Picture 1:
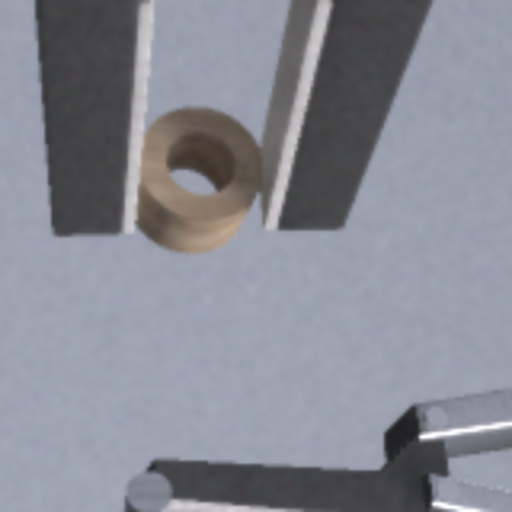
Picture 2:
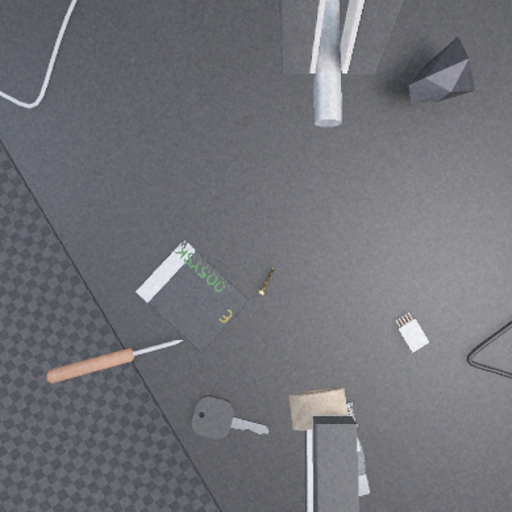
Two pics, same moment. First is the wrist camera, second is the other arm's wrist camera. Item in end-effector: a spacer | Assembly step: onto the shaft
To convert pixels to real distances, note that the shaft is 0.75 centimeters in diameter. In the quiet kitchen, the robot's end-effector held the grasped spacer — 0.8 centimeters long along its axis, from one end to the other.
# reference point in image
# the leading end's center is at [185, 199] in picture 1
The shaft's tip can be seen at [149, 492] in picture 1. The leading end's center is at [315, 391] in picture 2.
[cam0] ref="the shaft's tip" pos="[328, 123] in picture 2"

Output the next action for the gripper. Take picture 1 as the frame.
Swing the spacer's back end 8.1° left and 6.5° away from the camera, pivoting on its leading end. Move the spacer 0.8 mm right and 4.3 mm toward the camera. Then slide it straight on.
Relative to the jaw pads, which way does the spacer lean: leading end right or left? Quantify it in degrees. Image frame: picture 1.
left, 6.8°
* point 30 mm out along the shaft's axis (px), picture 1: [162, 402]
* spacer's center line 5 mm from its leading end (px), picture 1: [195, 177]
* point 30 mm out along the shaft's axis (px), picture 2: [330, 231]
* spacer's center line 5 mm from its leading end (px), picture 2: [319, 411]
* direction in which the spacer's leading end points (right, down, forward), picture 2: [-0.14, -0.95, 0.26]
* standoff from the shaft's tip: 71.0 mm
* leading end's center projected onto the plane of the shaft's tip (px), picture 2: [312, 123]
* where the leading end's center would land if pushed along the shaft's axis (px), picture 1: [147, 468]
